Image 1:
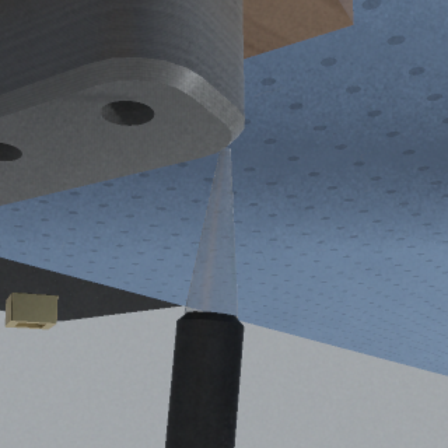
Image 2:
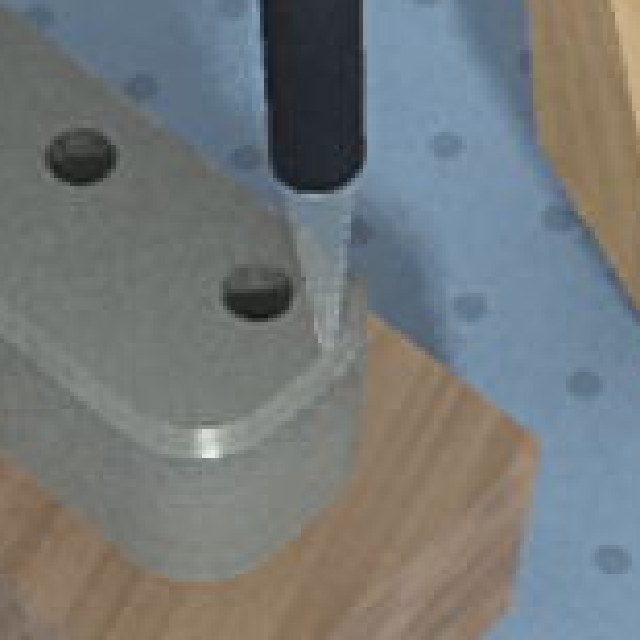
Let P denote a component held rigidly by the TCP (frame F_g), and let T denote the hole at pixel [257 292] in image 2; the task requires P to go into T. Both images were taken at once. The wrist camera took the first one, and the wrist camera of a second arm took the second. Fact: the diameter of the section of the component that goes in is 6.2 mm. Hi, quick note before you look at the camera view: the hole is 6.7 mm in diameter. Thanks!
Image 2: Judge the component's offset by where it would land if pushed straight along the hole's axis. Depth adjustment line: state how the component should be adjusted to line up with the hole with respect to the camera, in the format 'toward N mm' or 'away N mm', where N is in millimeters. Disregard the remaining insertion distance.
away 10 mm
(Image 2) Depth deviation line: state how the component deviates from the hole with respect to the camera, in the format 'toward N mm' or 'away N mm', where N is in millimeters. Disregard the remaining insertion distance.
toward 10 mm
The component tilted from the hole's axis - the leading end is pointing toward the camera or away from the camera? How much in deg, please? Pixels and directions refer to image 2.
toward, 4 degrees
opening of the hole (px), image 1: (127, 113)
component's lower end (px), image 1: (225, 149)
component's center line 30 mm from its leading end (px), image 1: (203, 406)
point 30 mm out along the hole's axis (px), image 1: (123, 356)
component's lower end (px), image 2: (326, 345)
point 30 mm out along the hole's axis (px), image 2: (265, 33)
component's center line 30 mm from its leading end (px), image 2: (313, 61)
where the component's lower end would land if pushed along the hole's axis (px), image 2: (323, 389)
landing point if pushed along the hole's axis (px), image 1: (225, 102)
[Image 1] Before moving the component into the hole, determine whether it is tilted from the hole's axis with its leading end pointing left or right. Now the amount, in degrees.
right, 5 degrees
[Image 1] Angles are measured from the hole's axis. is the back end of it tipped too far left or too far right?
left
